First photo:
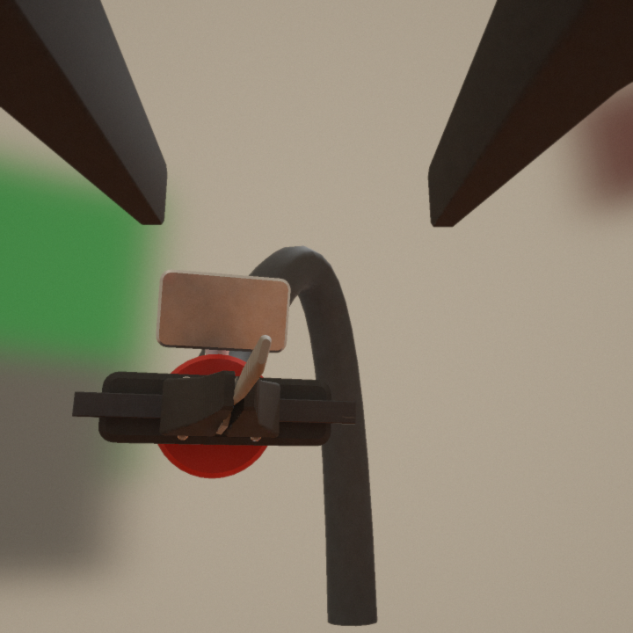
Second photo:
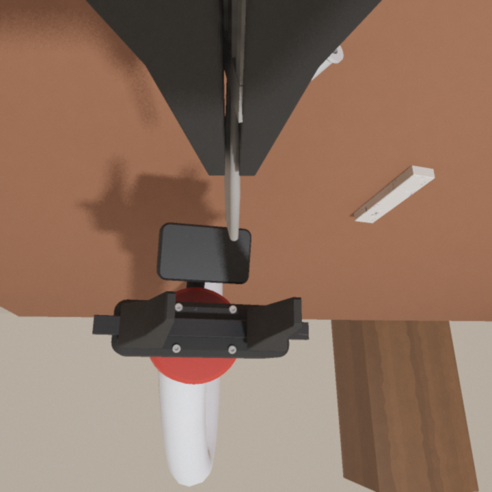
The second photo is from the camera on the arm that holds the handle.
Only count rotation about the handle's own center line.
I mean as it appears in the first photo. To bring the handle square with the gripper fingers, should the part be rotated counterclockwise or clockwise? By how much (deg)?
Counterclockwise, 13 degrees

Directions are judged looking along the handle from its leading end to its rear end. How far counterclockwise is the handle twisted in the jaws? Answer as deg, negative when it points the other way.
-13

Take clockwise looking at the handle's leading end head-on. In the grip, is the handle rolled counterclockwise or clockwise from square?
Clockwise

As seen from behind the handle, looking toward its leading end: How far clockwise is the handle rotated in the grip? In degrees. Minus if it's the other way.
-13
